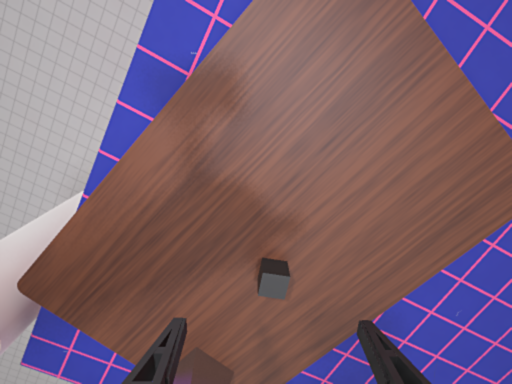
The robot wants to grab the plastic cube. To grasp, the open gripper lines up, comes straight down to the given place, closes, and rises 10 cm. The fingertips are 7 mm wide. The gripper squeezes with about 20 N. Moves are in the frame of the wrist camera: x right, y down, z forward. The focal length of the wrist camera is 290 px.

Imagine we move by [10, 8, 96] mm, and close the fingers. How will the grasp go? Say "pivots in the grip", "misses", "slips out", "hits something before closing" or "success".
misses

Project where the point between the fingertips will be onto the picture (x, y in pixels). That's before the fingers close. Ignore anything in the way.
[278, 276]

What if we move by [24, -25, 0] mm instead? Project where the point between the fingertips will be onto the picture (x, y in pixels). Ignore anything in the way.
[331, 266]

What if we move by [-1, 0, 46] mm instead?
[265, 288]
